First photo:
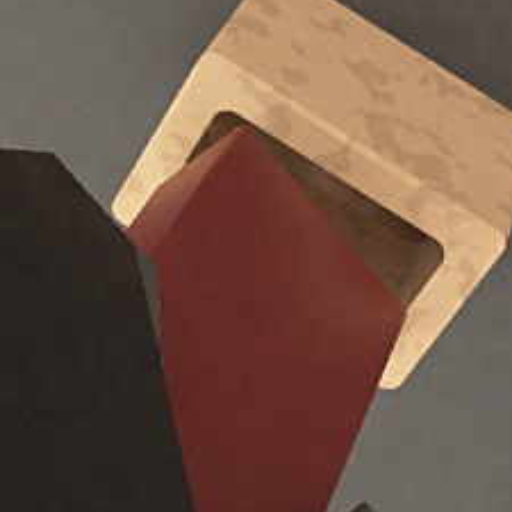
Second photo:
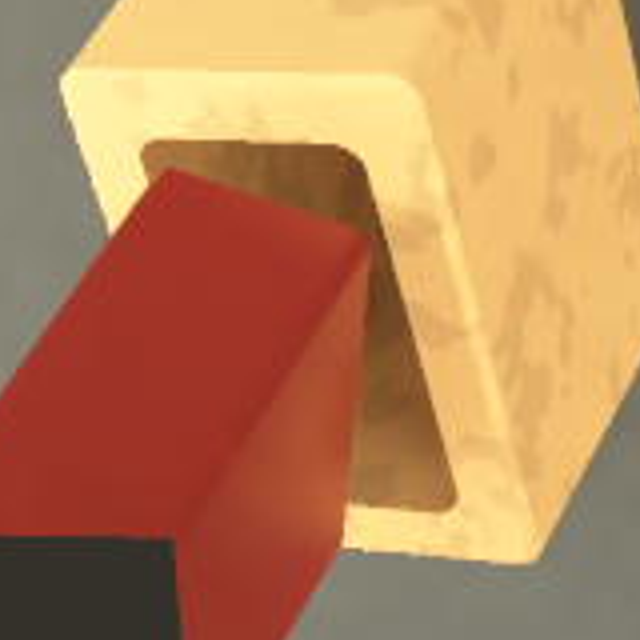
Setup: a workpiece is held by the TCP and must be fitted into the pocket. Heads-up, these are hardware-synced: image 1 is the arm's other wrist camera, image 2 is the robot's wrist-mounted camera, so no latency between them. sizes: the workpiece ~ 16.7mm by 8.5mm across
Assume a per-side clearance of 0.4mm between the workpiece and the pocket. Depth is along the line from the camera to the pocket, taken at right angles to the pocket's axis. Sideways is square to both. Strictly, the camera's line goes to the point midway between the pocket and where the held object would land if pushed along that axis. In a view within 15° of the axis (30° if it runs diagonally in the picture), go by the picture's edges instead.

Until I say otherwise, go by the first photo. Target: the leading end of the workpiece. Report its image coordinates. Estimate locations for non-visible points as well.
(282, 249)

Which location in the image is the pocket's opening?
(300, 228)

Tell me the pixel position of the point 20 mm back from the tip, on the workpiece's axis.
(191, 411)

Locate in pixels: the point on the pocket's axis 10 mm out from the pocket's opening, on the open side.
(262, 301)

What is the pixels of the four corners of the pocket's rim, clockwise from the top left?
(221, 103), (452, 249), (377, 349), (156, 208)

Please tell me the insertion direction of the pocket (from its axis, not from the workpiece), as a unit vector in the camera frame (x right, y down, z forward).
[0.32, -0.45, 0.84]

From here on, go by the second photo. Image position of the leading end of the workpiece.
(257, 358)

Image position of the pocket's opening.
(303, 331)

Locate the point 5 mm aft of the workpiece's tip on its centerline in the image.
(202, 443)

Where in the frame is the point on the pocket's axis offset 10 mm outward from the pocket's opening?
(194, 505)

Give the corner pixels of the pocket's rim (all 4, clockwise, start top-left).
(132, 137), (360, 144), (464, 515), (253, 496)

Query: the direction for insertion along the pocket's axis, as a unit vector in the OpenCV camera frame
[0.41, -0.72, 0.56]

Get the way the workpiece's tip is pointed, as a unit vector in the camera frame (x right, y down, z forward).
[0.42, -0.71, 0.56]

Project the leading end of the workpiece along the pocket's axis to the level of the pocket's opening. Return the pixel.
(279, 323)

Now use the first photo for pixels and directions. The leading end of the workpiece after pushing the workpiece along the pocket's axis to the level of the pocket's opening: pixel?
(289, 235)

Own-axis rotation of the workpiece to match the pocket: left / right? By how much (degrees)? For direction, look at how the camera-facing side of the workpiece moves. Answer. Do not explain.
Left, 19°

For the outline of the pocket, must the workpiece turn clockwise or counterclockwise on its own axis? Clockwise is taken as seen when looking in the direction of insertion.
Counterclockwise

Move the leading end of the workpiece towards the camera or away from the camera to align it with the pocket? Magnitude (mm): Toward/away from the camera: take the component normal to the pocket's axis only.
Towards, 0.9 mm

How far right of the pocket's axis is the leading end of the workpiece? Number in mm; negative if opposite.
-0.4
